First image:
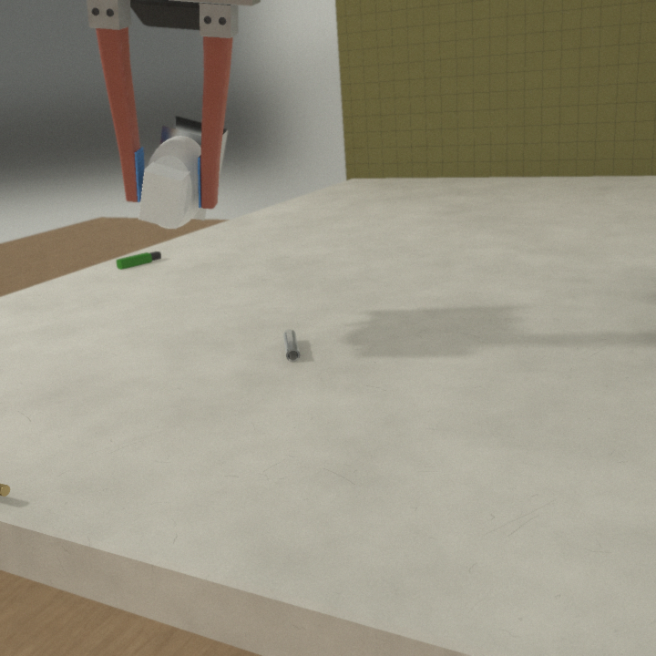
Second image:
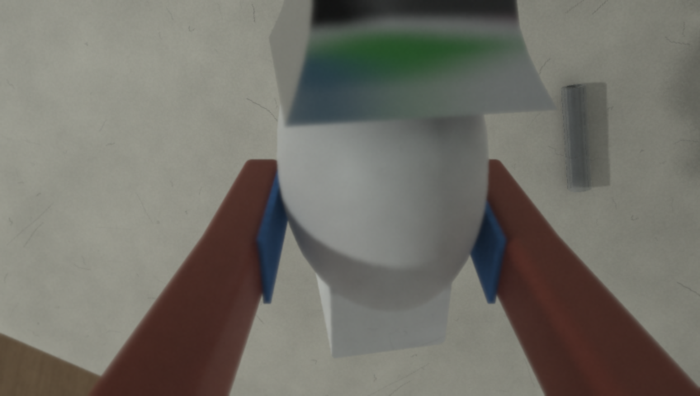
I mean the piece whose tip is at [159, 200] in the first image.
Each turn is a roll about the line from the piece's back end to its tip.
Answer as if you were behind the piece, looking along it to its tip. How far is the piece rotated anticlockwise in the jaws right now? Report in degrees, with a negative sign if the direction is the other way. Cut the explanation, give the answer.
10

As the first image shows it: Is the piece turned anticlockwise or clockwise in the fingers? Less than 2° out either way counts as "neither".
clockwise

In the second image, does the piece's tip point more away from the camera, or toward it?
away

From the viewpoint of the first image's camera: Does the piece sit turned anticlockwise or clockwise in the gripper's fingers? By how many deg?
10° clockwise
